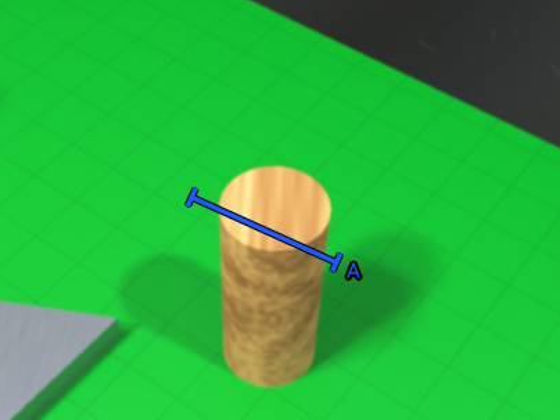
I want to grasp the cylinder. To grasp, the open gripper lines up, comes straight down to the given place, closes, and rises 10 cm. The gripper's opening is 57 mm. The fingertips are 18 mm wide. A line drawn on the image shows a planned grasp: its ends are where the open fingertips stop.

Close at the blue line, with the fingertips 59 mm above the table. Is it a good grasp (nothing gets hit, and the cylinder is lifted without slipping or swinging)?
Yes.
